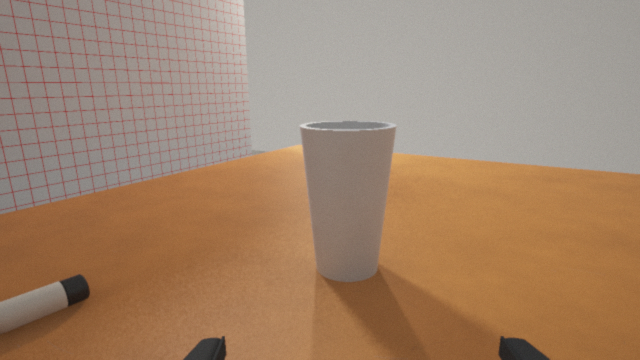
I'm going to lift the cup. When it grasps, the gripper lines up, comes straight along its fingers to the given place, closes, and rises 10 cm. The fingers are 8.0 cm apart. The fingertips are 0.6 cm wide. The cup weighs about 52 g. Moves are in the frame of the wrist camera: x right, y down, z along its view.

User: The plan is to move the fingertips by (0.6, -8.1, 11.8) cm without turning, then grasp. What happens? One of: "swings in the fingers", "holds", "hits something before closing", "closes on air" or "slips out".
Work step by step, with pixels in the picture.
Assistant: Open fingertips: (285, 128) and (415, 126)
Their height above the table: 9.8 cm
Way in: clear.
The fingers overlap it by 2.3 cm from their tips.
Width at the pads: 5.7 cm
Once gripped, the pads press on it about 20° from head-on.
Weight: about 52 g
Center of mass: (347, 200)
The pads can hold that.
Answer: holds
